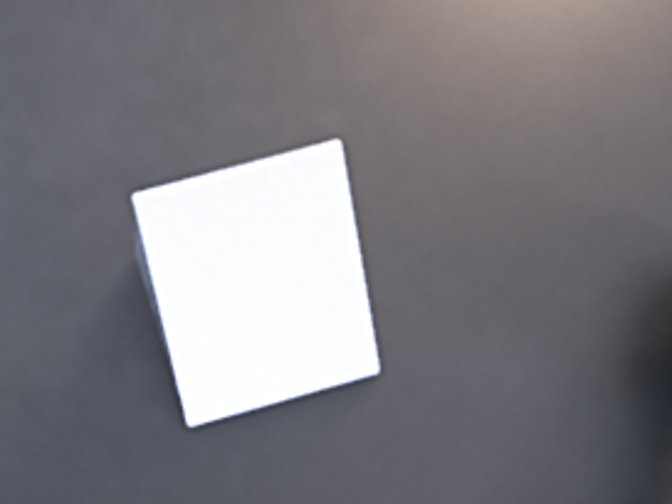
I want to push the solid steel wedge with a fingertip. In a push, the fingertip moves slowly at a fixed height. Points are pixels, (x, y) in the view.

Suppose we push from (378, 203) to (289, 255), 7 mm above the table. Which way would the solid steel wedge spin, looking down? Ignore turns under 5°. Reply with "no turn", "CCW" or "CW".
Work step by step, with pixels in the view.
In the view, it goes mostly left.
The center of mass is at (250, 271). Projected to the push's height, it's at (247, 281).
The push's line passes through the center of mass.
Pushing left, through the center of mass, slides it with almost no turn.
Answer: no turn
